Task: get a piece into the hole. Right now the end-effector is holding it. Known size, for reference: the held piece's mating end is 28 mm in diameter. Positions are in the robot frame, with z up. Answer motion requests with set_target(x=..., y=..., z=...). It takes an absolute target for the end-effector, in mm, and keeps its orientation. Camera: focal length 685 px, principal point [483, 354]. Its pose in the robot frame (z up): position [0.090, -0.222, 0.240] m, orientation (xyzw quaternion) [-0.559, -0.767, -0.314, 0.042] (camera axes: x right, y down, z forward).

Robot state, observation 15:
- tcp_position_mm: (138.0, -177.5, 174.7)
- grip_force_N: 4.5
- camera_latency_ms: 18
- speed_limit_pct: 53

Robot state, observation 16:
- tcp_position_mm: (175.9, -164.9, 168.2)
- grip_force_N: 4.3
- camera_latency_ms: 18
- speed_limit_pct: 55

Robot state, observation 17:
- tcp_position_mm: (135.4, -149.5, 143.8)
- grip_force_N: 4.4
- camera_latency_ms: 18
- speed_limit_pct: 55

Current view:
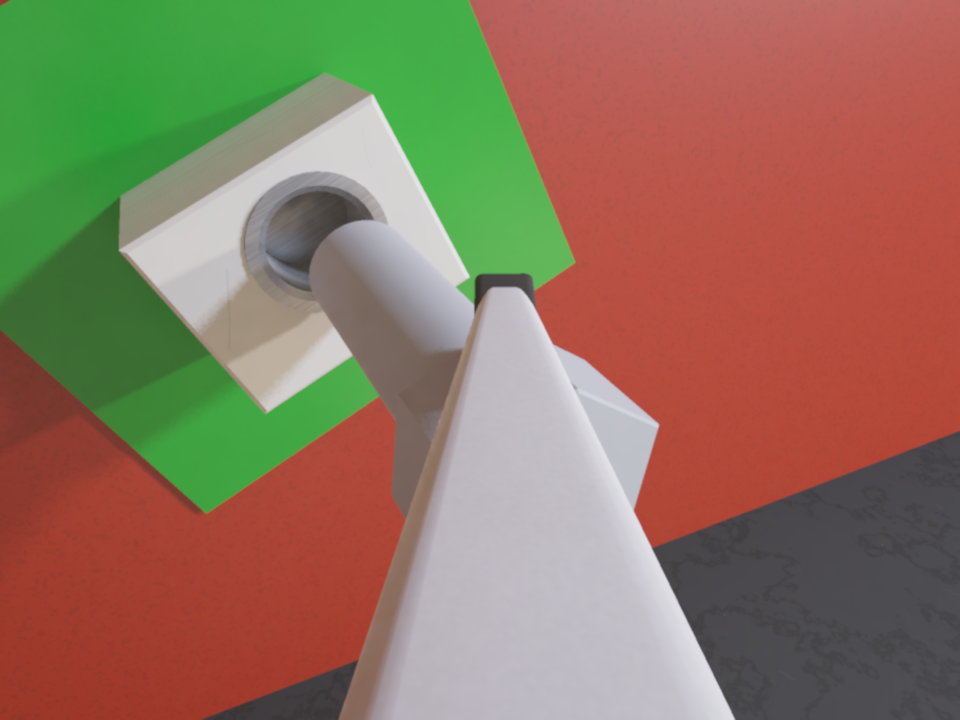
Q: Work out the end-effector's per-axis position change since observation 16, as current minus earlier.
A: (-40.5, 15.4, -24.4)

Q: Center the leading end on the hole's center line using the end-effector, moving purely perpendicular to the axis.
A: set_target(x=135.2, y=-157.4, z=143.8)

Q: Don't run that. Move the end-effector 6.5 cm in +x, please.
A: set_target(x=200.4, y=-149.5, z=143.8)
